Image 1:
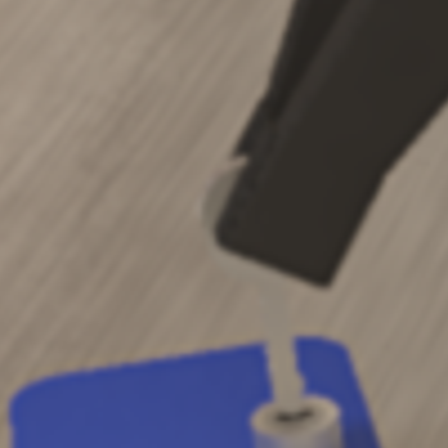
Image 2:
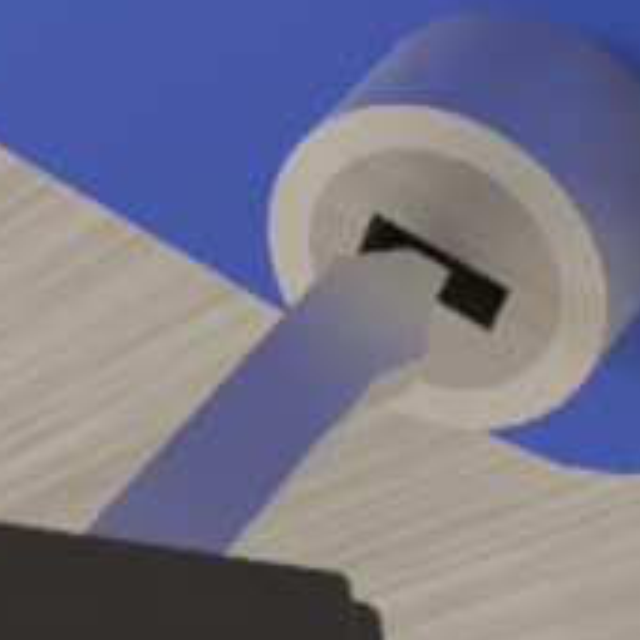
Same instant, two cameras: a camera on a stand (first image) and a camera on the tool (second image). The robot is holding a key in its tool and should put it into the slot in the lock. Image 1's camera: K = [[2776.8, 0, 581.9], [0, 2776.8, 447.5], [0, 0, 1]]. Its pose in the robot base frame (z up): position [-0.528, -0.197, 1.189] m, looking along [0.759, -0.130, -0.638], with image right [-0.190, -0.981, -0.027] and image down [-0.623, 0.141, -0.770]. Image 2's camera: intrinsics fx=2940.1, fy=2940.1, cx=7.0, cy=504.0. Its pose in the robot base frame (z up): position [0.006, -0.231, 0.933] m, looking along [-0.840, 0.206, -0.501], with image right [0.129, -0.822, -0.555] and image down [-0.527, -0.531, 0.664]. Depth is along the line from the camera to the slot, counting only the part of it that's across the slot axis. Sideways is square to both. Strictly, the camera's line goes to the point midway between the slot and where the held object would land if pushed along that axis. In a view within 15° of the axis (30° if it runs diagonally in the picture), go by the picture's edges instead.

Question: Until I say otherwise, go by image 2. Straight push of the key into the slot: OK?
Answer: Yes. It's lined up and straight, so slide it straight in.
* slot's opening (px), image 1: (294, 416)
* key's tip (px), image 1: (293, 411)
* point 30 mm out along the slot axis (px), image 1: (275, 277)
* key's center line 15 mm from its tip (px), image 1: (284, 342)
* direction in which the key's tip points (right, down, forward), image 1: [0.07, 0.88, 0.47]
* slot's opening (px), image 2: (432, 271)
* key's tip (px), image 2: (422, 277)
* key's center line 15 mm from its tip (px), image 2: (270, 451)
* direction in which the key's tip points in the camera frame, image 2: [0.52, -0.54, 0.66]
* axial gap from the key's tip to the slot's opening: 1.0 mm
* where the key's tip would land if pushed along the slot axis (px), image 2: (432, 267)
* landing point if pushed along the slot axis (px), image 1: (293, 415)
